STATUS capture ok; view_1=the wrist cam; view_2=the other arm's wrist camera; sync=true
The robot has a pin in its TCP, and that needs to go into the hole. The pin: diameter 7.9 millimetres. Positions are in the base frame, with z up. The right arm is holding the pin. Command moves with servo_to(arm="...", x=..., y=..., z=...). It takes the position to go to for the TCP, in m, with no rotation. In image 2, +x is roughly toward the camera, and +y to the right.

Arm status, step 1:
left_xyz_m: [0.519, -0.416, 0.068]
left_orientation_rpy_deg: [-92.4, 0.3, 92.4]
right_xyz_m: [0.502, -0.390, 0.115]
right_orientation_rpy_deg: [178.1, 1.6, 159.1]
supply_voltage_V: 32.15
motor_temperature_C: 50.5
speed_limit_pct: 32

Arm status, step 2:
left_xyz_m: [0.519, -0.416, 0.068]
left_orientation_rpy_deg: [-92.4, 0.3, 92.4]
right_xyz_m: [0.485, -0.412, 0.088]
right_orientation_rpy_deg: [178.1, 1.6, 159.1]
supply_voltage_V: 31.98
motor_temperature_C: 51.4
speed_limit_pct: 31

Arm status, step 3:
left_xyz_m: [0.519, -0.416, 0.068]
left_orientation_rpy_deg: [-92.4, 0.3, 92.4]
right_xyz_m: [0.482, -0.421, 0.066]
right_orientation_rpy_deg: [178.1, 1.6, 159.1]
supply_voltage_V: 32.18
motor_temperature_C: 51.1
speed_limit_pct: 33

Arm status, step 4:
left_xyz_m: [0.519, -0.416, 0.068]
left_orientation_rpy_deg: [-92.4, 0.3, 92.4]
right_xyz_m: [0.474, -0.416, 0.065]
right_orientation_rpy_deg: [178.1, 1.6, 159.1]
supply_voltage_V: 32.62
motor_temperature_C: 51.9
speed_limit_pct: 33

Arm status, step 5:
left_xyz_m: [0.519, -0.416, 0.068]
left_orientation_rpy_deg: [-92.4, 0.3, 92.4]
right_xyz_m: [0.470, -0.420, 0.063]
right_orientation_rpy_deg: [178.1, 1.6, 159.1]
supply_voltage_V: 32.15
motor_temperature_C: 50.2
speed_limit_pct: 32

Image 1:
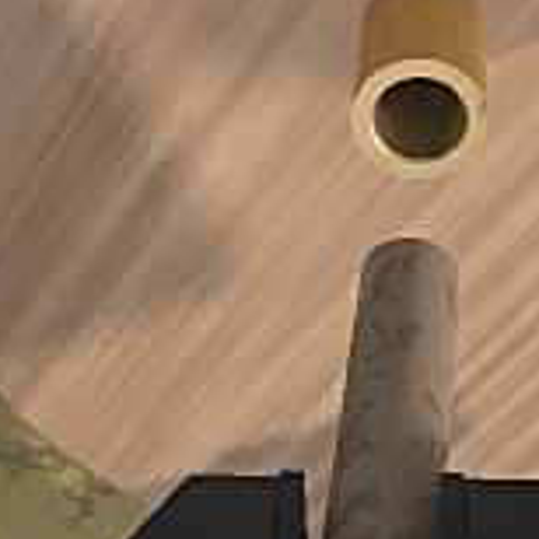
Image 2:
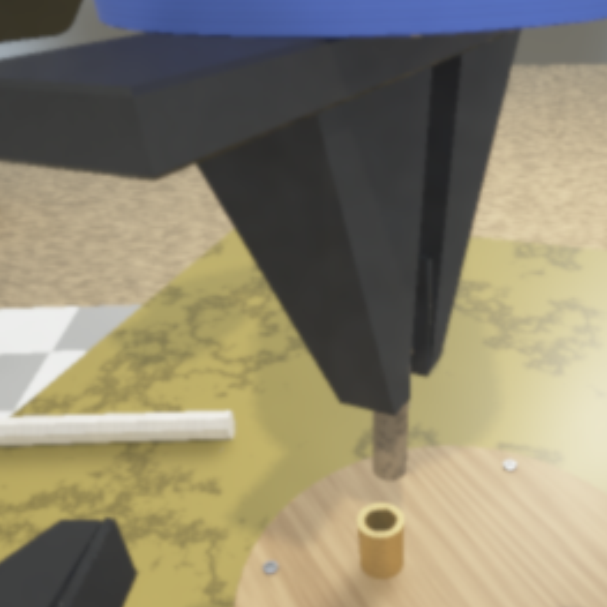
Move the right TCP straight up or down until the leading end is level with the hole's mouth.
servo_to(arm="right", x=0.470, y=-0.420, z=0.046)
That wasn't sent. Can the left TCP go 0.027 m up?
servo_to(arm="left", x=0.519, y=-0.416, z=0.095)
